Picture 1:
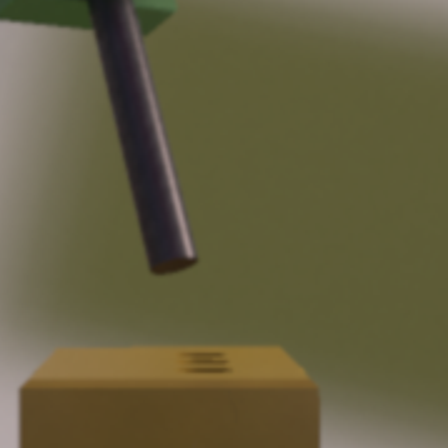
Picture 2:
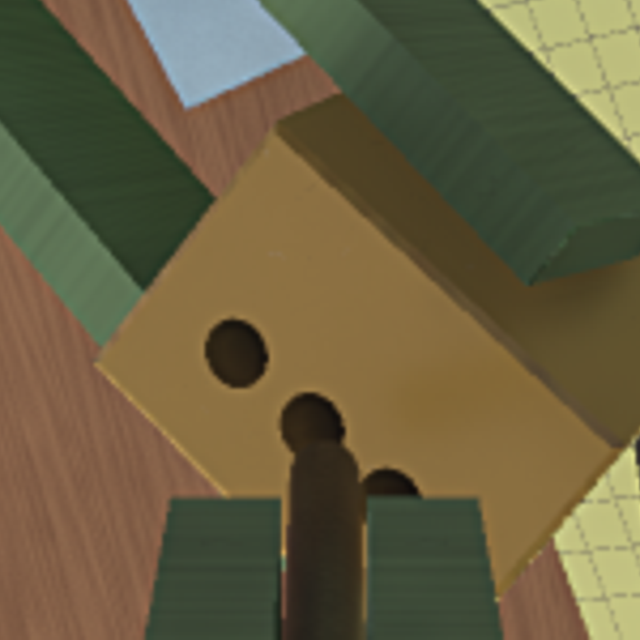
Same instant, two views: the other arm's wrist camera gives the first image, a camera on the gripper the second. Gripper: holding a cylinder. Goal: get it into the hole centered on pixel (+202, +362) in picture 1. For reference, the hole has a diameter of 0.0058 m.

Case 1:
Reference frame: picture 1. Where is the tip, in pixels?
(174, 265)
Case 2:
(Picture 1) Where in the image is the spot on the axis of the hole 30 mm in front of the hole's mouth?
(200, 80)
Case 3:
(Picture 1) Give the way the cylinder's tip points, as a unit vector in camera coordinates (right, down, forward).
[0.23, 0.86, -0.46]
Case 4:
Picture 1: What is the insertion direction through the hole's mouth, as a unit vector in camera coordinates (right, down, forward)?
[0.00, 0.98, -0.18]
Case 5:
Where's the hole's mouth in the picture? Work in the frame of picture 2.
(312, 427)
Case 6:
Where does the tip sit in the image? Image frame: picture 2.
(324, 476)
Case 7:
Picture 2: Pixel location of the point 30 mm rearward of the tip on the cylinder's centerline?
(324, 630)
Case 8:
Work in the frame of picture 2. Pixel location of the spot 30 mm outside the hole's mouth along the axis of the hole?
(152, 551)
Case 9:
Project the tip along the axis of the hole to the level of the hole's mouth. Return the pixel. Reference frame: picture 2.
(369, 438)
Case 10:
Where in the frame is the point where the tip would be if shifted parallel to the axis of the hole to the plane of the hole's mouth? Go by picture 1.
(174, 358)
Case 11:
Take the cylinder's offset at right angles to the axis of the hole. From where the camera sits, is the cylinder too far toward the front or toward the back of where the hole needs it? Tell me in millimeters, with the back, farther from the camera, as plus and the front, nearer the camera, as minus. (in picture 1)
+4.2 mm
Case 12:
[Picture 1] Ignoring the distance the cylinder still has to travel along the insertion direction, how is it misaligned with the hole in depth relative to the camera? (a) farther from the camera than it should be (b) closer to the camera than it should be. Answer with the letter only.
a
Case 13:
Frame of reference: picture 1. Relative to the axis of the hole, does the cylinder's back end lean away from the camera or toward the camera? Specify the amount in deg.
away, 18 degrees
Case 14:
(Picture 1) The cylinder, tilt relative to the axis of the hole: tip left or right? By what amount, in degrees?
right, 13 degrees
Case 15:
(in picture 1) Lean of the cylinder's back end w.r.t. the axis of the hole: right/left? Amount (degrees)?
left, 13 degrees
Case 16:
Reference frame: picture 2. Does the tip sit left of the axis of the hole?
no
